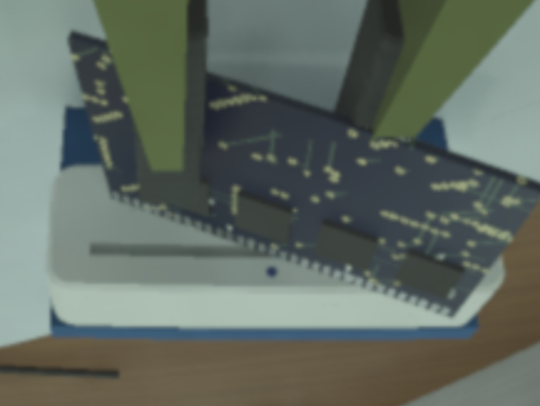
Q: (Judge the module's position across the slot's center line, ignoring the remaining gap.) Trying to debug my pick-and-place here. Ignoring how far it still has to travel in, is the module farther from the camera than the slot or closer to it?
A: Closer
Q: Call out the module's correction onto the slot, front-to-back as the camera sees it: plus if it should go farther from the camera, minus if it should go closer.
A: +2 mm
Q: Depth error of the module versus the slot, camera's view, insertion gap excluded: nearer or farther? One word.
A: nearer
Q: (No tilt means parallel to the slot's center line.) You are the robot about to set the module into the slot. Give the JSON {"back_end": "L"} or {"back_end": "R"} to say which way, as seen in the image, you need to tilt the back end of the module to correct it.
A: {"back_end": "R"}
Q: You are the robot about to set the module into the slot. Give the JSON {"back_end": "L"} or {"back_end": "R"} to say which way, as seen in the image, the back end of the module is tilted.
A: {"back_end": "L"}
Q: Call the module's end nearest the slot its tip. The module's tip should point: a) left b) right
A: a
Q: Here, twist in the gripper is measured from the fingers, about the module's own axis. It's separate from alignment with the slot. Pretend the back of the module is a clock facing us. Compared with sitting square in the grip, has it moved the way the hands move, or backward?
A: It has moved the way the hands move, 22.4°.
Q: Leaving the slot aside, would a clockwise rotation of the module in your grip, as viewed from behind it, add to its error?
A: Yes
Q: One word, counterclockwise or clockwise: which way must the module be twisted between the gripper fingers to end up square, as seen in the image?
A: counterclockwise
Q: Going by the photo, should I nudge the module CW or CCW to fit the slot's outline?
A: Nudge it 22.5° CCW.
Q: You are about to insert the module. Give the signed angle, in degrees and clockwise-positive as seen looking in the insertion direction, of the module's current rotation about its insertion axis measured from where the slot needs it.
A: +22.5°
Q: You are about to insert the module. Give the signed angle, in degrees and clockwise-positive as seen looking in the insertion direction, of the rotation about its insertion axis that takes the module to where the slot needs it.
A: -22.5°
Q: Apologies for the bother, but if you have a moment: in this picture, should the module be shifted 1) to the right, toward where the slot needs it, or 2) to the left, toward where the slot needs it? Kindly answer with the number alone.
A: 2
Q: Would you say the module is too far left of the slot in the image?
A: No
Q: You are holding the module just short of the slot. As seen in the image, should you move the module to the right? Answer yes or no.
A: No
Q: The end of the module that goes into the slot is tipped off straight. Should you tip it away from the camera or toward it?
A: toward
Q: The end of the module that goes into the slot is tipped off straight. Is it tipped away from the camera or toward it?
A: away
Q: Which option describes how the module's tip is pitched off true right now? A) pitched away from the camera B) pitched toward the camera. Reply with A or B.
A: A
